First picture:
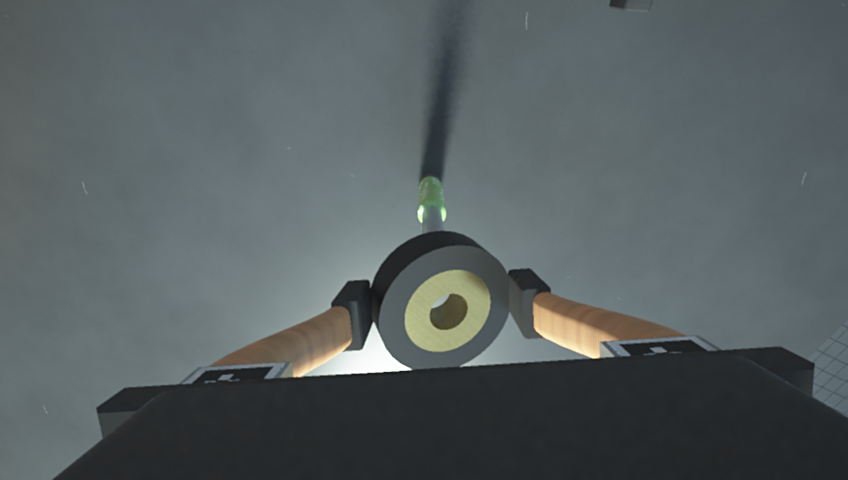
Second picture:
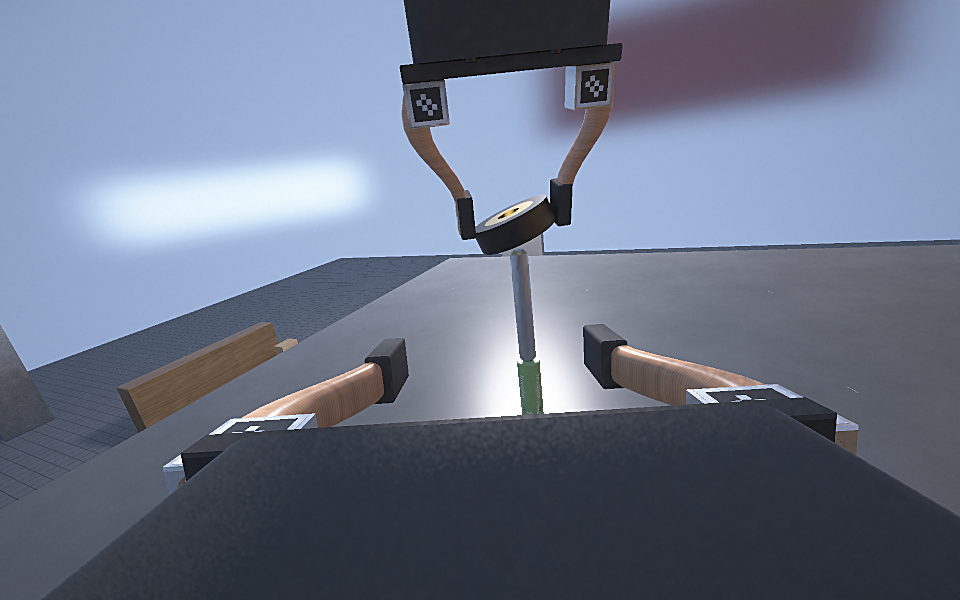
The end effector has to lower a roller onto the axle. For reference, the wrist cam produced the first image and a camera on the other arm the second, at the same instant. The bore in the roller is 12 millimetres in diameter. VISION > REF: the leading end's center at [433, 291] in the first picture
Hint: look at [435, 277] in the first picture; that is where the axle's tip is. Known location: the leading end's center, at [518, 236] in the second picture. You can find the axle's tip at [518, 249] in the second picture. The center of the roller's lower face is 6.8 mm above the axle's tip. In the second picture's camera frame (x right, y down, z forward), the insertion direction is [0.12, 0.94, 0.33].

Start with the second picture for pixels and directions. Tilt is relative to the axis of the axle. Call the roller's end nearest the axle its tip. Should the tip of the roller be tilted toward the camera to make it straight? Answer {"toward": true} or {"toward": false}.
{"toward": true}
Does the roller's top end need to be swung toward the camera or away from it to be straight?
The top end needs to be swung away from the camera.
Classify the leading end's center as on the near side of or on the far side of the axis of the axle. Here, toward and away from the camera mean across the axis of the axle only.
Far side
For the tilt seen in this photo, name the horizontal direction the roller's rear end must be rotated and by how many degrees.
Right, 19°
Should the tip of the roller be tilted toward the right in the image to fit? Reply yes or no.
no
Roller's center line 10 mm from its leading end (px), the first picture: [445, 307]
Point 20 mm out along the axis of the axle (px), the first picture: [437, 310]
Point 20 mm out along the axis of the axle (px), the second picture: [514, 210]
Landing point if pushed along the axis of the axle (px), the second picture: [519, 248]
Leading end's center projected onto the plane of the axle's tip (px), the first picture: [432, 281]
